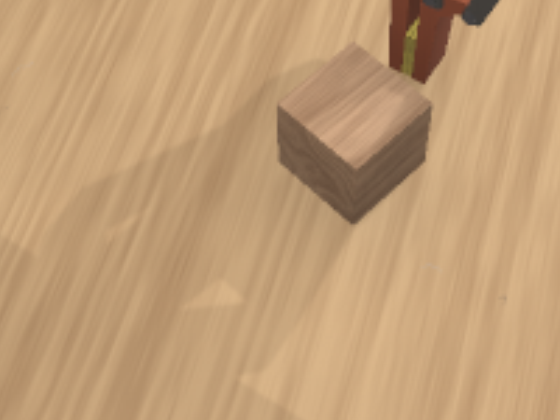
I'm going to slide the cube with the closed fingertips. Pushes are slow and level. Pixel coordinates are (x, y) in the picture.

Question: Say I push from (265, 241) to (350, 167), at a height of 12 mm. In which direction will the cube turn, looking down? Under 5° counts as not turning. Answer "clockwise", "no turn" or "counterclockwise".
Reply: counterclockwise
